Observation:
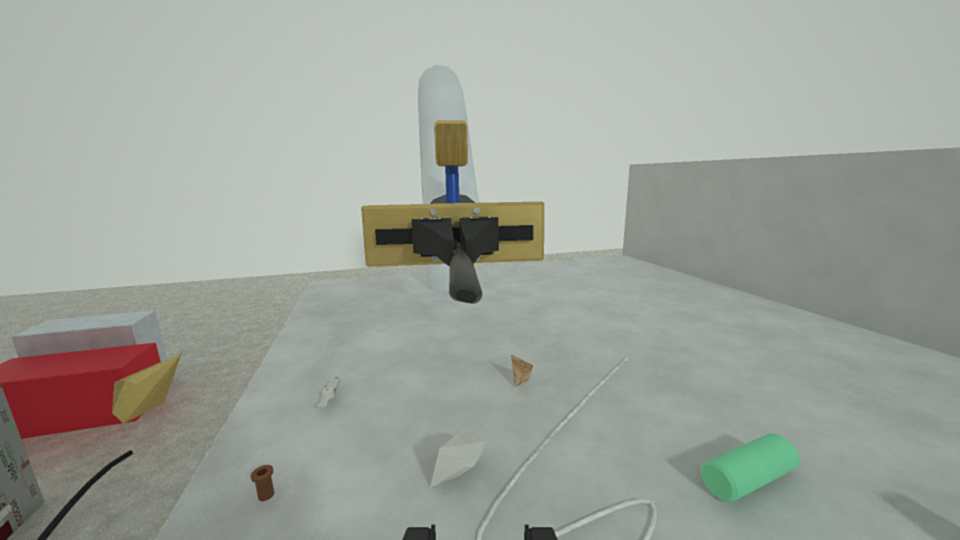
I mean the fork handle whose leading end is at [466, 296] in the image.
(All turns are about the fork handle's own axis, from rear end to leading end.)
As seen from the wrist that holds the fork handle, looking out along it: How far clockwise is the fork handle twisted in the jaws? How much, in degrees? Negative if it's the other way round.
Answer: -14
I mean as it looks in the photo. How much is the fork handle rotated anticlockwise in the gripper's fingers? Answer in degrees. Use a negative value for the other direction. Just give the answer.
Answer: -14
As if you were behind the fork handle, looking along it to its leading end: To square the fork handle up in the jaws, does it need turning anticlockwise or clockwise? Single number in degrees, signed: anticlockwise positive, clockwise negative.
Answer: -14
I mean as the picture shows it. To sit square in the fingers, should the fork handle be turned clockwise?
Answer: no
